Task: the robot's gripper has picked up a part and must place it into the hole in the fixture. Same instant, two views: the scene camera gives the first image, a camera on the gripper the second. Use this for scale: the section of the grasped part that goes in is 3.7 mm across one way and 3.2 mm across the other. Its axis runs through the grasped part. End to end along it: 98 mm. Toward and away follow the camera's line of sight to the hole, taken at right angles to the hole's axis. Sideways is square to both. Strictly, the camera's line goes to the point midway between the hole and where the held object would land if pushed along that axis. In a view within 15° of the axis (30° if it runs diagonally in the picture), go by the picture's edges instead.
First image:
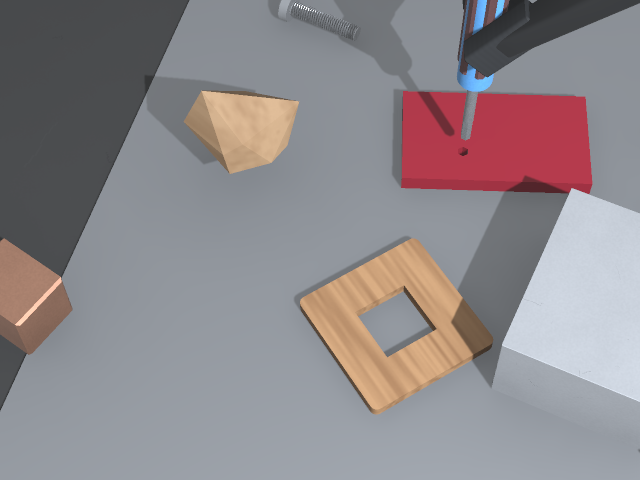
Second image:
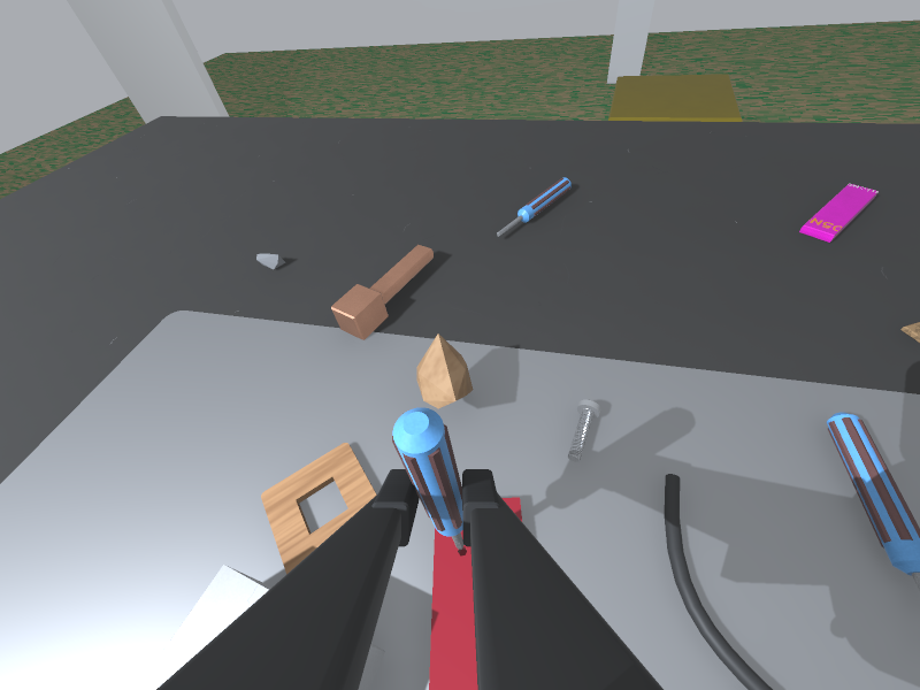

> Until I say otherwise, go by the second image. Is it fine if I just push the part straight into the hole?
Yes. It's lined up and straight, so guide it straight in.
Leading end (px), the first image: (465, 136)
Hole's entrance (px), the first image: (462, 151)
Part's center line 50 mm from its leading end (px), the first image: (480, 43)
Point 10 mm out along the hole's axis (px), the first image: (465, 135)
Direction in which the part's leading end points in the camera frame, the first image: [0.00, 0.52, 0.85]
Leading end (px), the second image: (459, 544)
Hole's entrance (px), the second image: (462, 551)
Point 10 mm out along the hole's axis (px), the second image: (460, 544)
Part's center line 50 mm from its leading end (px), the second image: (443, 500)
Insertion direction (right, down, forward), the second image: [0.11, 0.66, 0.74]
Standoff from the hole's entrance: 9 mm
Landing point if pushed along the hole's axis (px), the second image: (462, 551)
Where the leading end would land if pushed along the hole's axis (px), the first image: (462, 151)
